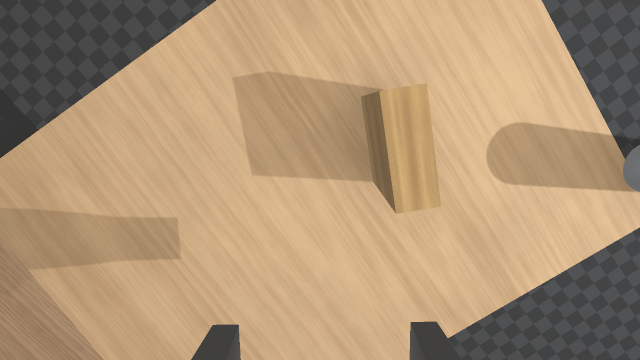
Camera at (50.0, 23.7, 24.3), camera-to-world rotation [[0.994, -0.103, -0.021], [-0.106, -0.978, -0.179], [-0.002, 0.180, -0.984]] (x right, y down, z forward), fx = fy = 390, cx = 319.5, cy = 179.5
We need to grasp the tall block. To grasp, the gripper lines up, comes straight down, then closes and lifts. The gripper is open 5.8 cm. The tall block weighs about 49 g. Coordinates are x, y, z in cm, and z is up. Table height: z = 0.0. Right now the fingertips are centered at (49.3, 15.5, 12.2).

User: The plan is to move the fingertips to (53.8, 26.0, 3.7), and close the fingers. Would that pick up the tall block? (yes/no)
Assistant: no

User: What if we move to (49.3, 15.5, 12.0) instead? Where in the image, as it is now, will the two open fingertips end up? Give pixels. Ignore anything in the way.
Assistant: (241, 352) and (408, 350)

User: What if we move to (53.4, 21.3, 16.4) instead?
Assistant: (356, 211) and (636, 206)

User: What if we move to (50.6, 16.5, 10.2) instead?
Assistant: (280, 295) and (430, 293)

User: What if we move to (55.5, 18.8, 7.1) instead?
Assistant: (387, 207) and (515, 205)
